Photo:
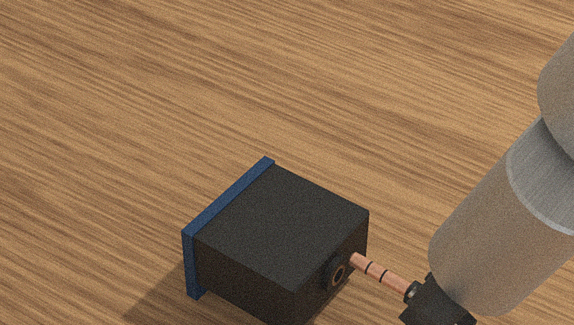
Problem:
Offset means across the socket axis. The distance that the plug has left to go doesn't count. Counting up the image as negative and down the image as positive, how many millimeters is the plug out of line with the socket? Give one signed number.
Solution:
-9.4 mm
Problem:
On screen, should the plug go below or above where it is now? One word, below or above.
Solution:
below
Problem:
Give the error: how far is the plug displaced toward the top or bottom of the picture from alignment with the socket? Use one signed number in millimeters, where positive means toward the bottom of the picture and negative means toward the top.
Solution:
-9.4 mm
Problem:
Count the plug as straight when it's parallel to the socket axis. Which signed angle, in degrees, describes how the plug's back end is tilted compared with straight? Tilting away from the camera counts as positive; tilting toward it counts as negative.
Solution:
+3°
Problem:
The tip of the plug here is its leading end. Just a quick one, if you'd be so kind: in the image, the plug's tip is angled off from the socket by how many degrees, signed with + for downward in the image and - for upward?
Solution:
-2°
